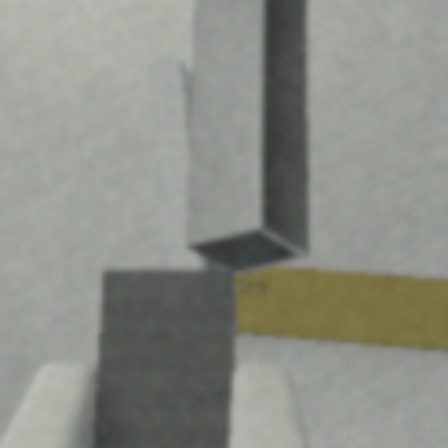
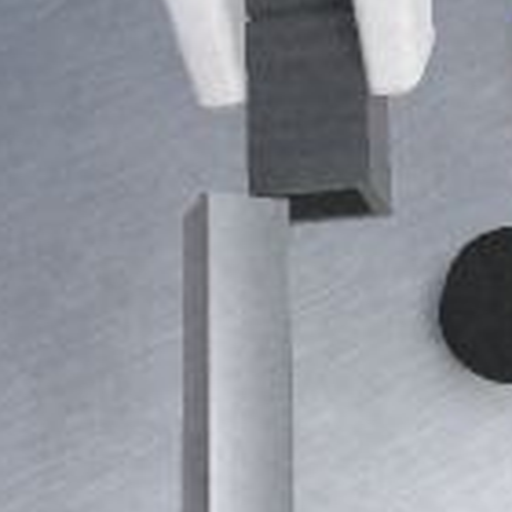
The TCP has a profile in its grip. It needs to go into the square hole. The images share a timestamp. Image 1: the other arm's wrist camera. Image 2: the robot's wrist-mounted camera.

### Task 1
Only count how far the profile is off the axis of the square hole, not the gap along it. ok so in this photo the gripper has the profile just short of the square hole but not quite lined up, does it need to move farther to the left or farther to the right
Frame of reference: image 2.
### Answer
farther to the right
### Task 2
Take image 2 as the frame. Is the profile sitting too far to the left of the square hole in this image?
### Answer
Yes
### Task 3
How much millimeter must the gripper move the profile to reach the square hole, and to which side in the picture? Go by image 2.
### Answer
10.0 mm to the right
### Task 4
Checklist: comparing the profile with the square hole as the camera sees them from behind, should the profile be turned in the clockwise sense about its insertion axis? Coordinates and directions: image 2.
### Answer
No
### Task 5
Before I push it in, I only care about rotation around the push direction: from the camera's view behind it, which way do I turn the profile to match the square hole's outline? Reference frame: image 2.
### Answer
Counterclockwise
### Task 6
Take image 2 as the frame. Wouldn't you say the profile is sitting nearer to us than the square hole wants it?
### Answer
Yes
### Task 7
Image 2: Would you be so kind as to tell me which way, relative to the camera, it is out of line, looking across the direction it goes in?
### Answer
Toward the camera
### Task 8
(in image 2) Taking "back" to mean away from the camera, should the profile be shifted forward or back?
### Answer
back
